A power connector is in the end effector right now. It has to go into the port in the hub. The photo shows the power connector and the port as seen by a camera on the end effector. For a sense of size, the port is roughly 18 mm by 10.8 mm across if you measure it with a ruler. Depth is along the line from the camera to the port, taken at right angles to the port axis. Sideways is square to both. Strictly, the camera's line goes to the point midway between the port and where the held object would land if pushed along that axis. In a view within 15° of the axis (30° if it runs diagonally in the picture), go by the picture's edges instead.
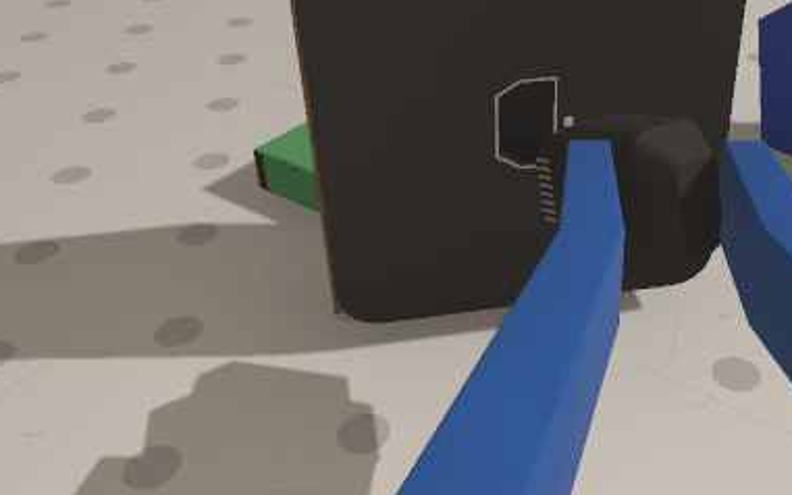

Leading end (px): x=561, y=180
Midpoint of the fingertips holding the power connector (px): x=663, y=185
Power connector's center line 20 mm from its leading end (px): x=639, y=195
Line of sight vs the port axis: 30°
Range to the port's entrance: 16.7 cm
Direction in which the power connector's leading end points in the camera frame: [-0.60, -0.11, 0.79]
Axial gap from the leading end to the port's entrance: 14.8 mm
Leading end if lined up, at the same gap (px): x=542, y=163
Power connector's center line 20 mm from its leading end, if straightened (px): x=590, y=244
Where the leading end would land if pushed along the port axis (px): x=544, y=142

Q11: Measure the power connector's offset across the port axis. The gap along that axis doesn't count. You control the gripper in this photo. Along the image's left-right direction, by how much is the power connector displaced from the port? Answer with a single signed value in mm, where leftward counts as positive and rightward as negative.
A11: -1.8 mm

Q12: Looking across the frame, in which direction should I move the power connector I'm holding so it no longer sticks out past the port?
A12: To the left.

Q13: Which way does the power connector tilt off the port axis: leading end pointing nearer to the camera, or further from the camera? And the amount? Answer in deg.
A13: 9° further

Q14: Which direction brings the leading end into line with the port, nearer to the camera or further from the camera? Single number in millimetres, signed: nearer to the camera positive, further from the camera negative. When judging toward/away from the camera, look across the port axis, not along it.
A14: +5.1

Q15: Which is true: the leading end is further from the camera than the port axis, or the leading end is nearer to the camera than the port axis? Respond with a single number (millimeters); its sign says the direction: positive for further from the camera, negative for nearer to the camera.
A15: +5.1

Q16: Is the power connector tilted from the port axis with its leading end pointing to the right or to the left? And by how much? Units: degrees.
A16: 31° left
